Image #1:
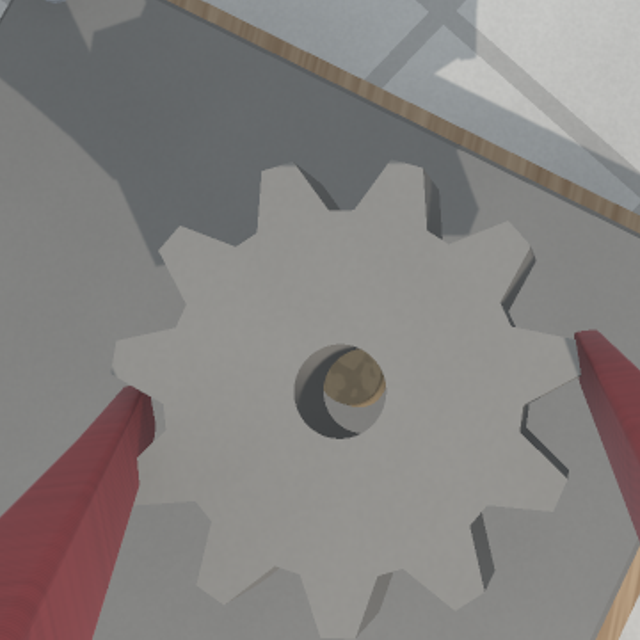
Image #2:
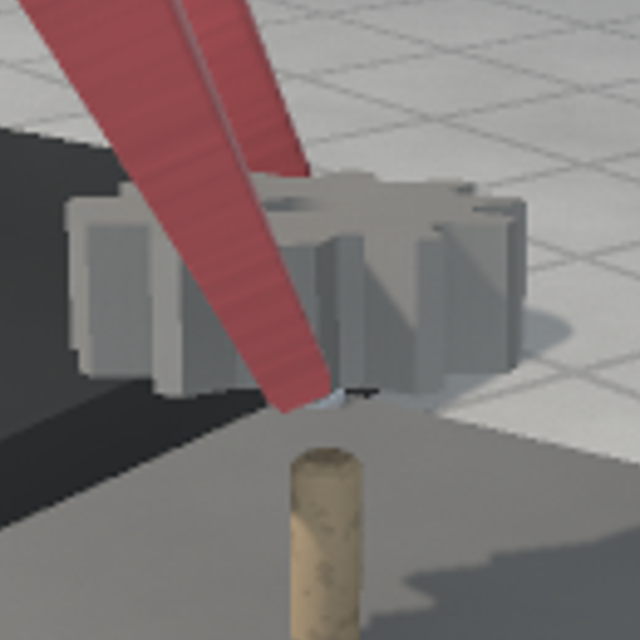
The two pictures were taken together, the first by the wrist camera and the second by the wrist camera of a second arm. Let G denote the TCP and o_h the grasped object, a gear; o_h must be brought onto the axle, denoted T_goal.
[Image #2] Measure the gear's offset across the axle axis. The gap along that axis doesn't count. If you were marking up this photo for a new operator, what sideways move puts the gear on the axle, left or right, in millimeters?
Right, 3.2 mm

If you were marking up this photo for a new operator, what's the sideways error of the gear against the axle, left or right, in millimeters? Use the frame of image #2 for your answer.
Left, 3.2 mm

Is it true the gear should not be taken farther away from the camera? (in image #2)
No

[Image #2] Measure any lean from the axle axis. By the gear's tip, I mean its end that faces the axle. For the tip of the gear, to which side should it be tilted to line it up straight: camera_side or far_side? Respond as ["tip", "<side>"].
["tip", "far_side"]

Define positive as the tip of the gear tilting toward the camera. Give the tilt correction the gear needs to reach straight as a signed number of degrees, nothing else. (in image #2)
-6.4
